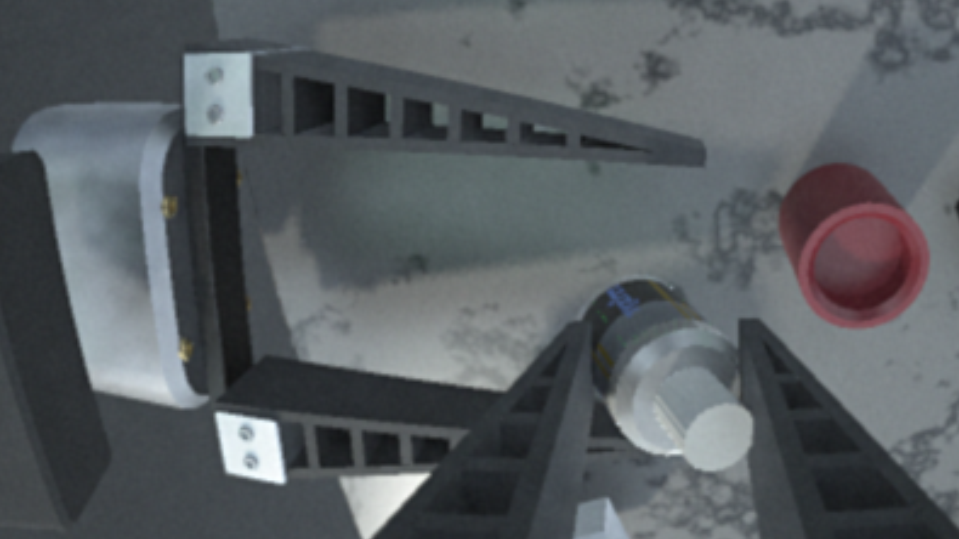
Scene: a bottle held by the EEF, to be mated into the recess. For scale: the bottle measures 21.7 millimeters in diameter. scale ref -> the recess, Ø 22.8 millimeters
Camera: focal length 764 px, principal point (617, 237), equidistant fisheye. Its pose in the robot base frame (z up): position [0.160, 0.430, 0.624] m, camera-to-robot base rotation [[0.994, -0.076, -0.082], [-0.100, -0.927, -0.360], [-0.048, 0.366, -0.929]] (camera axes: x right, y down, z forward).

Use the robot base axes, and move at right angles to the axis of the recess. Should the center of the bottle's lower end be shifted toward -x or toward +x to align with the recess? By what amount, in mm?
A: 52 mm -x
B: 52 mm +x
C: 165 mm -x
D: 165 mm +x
B

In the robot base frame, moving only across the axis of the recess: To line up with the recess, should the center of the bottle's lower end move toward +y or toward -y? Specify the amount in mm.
4 mm -y

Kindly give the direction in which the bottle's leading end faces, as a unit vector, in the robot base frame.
[-0.34, -0.06, -0.94]

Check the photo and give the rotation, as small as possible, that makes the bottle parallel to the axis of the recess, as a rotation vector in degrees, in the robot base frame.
[3, -20, 0]

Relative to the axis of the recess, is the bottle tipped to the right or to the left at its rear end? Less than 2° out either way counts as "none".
right

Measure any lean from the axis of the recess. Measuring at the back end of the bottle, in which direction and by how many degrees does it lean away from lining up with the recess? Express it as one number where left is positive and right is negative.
-20°

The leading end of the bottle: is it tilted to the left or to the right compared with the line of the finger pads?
left
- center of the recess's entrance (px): (865, 268)
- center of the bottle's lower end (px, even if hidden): (627, 327)
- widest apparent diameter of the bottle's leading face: 95 px
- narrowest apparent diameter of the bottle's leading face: 83 px
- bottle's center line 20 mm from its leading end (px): (665, 372)
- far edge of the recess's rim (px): (873, 312)
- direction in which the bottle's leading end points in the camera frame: [-0.29, -0.26, 0.92]
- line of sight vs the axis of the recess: 28°
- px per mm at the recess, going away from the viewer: 4.0
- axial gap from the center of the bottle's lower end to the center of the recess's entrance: 27 mm
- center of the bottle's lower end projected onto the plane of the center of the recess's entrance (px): (632, 268)
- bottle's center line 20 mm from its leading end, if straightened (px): (623, 385)
